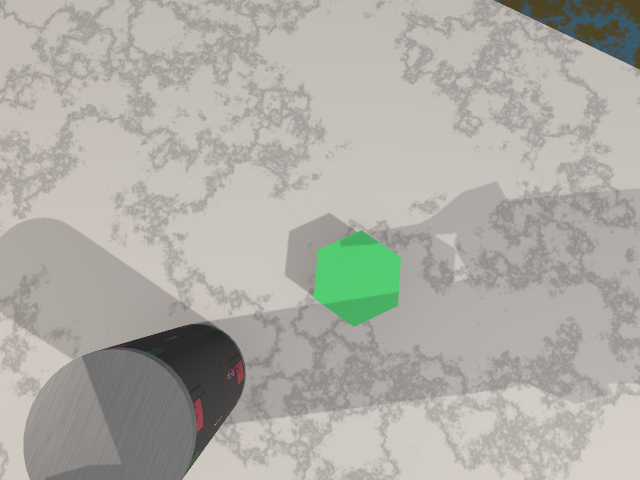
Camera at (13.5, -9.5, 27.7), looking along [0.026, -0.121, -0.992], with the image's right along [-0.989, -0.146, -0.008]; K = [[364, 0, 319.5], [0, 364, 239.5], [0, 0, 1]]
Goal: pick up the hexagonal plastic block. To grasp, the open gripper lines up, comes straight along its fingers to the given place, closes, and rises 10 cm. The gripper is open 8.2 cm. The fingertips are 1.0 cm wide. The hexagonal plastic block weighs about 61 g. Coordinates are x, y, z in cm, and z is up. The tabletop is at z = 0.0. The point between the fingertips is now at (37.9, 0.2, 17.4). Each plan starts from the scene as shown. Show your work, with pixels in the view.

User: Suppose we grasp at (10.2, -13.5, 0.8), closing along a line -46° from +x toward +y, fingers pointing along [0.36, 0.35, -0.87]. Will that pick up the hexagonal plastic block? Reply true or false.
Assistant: Open fingertips: (341, 194) and (408, 282)
Their height above the table: 0.8 cm
Way in: clear.
The fingers overlap it by 1.5 cm from their tips.
They meet a corner or a slope.
That's too steep for friction to hold.
Answer: false

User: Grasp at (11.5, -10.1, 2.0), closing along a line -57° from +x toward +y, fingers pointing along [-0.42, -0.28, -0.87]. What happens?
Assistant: Open fingertips: (326, 229) and (377, 335)
Their height above the table: 2.0 cm
Way in: clear.
The fingers overlap it by 0.7 cm from their tips.
Width at the pads: 5.7 cm
Once gripped, the pads press on it head-on.
Weight: about 61 g
Center of mass: (356, 278)
The pads can hold that.
Answer: It's held firmly, and lifts cleanly.

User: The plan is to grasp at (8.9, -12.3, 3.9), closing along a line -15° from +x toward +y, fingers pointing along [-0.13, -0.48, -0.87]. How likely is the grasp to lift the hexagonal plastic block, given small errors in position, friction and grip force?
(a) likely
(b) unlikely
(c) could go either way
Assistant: Open fingertips: (339, 229) and (456, 277)
Their height above the table: 3.9 cm
Way in: clear.
Between the pads: nothing. They close 1.5 cm short of it.
Answer: b
